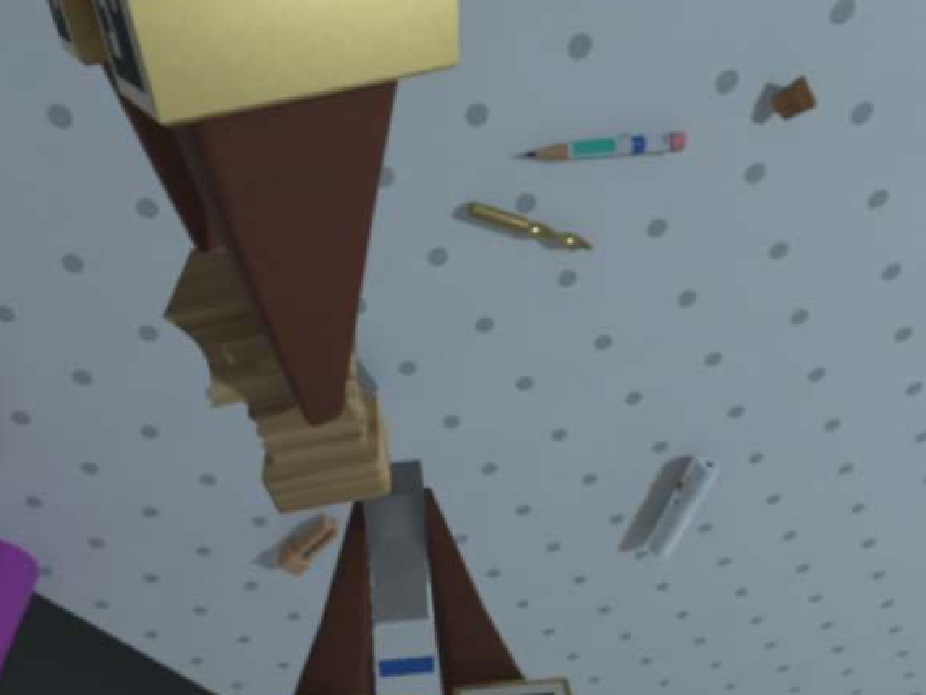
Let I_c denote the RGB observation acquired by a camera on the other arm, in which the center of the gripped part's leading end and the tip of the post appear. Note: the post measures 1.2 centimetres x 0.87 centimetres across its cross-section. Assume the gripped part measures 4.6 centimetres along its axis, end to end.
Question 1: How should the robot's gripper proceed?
Tilt the gripped part's tail end 10° right, pivoting on its leading end. Move the gripped part 10.8 mm right and 1.5 mm towards the camera. Then push it straight on.
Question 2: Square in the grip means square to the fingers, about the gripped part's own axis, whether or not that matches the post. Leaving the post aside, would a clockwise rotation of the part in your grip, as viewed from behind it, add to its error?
Yes
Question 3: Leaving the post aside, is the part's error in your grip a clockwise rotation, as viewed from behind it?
Yes
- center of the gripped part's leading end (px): (335, 469)
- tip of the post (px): (392, 478)
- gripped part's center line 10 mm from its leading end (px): (320, 433)
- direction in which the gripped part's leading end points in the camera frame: [0.21, 0.76, 0.62]
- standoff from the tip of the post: 3.1 mm
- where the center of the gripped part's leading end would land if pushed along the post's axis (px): (336, 479)
